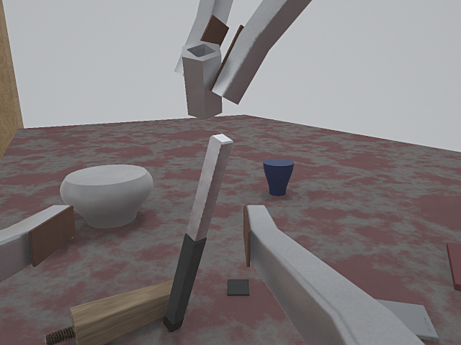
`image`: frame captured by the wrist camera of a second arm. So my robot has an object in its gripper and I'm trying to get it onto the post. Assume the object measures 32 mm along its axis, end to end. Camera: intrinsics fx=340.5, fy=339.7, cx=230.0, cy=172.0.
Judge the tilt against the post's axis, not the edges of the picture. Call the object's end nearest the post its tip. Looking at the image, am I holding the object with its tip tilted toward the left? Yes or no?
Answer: No
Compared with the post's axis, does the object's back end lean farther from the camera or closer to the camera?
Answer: Closer
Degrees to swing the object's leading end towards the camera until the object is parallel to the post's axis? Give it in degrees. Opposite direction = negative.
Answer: 16.9
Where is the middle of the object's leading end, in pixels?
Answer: (204, 108)
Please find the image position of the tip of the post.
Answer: (222, 137)
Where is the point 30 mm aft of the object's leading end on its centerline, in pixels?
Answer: (201, 54)
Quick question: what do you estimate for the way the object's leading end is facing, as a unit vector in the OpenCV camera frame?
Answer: [-0.01, 0.70, 0.72]
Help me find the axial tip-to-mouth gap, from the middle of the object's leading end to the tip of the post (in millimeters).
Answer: 12.4 mm
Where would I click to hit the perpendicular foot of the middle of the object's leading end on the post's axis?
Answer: (228, 116)
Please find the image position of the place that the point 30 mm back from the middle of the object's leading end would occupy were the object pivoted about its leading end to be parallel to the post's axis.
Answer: (217, 50)
